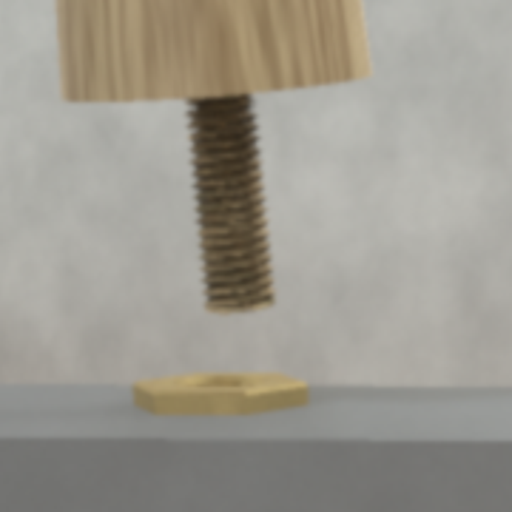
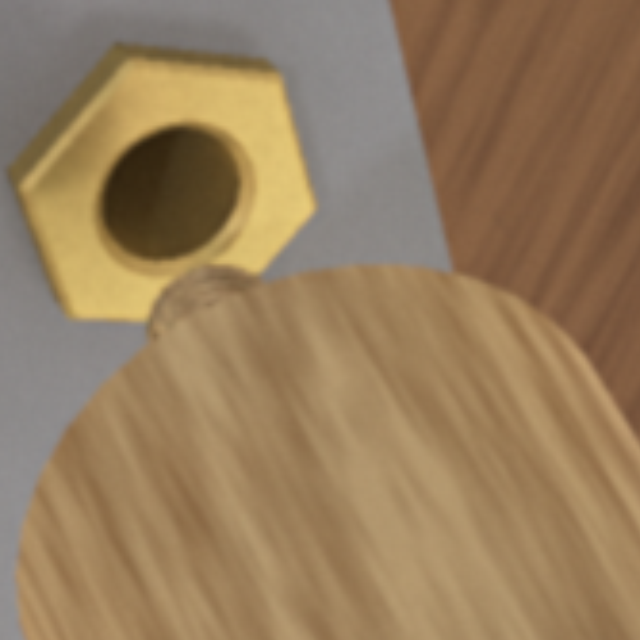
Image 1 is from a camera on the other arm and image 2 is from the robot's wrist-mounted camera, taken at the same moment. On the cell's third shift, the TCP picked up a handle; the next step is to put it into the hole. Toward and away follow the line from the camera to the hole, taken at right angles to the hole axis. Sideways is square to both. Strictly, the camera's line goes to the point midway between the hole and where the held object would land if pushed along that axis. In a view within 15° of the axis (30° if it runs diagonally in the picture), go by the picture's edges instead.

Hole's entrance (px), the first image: [220, 381]
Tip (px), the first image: [240, 306]
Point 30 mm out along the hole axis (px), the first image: [218, 106]
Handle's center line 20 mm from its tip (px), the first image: [222, 122]
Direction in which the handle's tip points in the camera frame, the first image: [0.07, 0.99, 0.15]
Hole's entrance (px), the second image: [176, 200]
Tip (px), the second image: [210, 321]
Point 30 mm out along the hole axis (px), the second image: [395, 464]
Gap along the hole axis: 8.4 mm
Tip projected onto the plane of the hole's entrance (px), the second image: [156, 253]
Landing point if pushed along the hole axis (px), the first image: [241, 383]

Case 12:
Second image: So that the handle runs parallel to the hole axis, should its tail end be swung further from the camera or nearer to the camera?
Further

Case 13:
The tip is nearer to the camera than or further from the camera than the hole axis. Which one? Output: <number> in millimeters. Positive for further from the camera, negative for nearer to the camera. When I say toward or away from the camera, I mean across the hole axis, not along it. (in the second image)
2.0

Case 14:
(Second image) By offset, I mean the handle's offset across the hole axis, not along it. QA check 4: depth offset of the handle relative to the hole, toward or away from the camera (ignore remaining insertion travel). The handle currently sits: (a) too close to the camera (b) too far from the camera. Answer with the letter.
b

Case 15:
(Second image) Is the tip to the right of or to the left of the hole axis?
Left

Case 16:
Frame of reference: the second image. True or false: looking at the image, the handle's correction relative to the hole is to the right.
True

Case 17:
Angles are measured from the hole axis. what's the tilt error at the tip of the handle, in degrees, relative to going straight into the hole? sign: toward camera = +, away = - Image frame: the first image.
-5.8°

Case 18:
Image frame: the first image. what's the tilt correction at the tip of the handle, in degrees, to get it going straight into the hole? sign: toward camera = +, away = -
+5.8°

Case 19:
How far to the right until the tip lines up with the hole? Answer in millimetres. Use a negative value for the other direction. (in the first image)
-2.2

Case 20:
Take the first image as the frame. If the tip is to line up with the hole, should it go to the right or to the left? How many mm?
2.2 mm left
